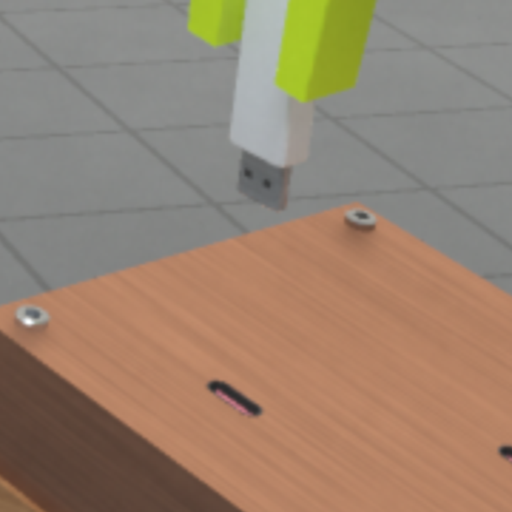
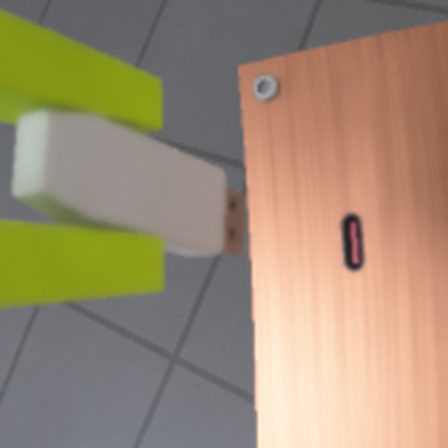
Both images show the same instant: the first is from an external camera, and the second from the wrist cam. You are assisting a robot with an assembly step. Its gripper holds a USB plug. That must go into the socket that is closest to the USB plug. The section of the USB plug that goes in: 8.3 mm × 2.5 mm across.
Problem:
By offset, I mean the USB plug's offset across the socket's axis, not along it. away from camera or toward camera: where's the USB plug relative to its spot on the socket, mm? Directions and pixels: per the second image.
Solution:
away from camera, 3.8 mm
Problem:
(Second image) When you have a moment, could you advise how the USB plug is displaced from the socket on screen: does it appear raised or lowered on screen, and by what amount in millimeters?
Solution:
Lowered, 1.0 mm
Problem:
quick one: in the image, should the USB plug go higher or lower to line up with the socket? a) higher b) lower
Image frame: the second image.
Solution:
a
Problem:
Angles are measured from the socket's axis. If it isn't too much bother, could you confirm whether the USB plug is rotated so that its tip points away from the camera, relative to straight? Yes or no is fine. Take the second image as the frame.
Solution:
No
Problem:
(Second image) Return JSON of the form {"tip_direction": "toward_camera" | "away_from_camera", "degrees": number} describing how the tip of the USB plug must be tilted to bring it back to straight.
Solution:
{"tip_direction": "away_from_camera", "degrees": 3}
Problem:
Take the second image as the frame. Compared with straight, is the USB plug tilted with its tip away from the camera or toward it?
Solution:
It's tilted with its tip toward the camera.
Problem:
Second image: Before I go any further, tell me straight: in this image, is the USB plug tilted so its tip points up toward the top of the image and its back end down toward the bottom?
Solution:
No
